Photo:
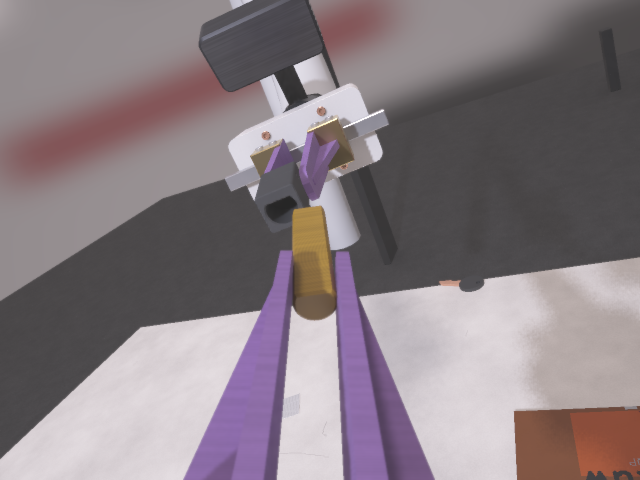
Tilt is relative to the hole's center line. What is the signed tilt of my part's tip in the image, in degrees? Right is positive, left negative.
-2°
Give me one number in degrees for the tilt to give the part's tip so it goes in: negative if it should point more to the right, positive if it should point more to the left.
-2°
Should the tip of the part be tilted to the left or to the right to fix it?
The tip should be tilted to the right.
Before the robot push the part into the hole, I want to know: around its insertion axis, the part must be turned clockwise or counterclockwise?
Counterclockwise
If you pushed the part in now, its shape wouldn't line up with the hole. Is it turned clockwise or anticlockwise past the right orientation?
It's turned clockwise past it.
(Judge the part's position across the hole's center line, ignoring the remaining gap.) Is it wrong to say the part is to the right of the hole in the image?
No
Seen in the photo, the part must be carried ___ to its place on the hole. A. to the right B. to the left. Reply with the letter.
B
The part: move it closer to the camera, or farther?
Farther
